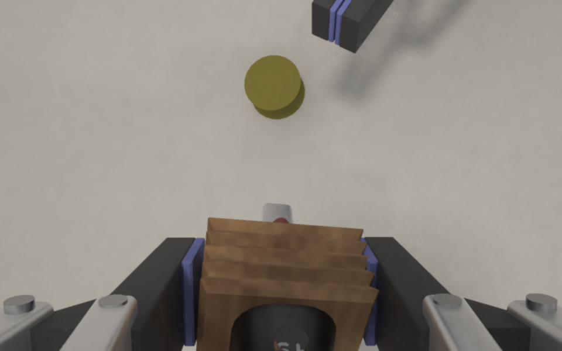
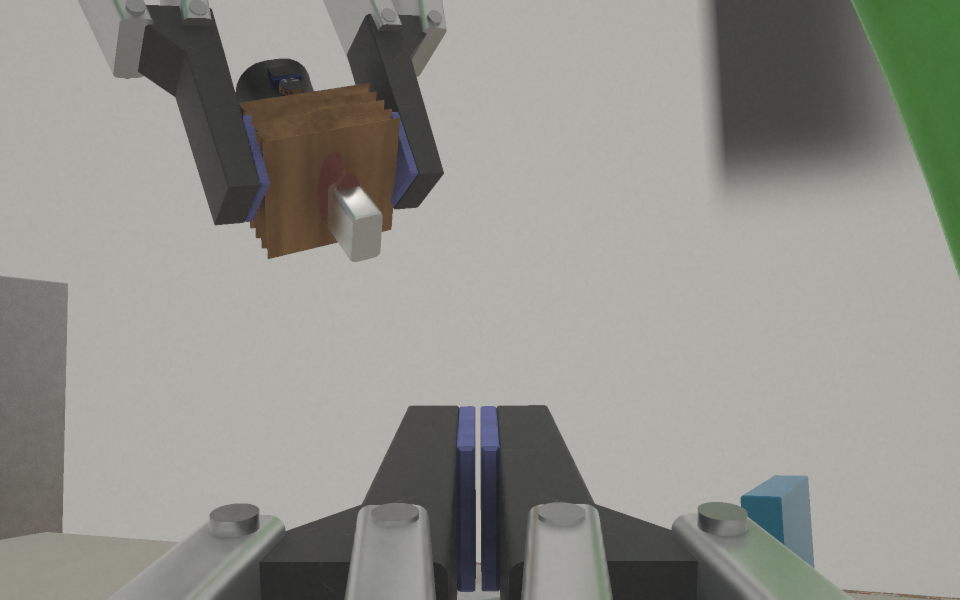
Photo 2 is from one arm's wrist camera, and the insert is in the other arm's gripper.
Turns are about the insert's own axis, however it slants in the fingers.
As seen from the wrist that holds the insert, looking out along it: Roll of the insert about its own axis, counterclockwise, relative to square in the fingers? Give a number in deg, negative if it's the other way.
-8
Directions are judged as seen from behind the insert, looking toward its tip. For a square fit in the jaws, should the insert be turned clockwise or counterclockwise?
Counterclockwise
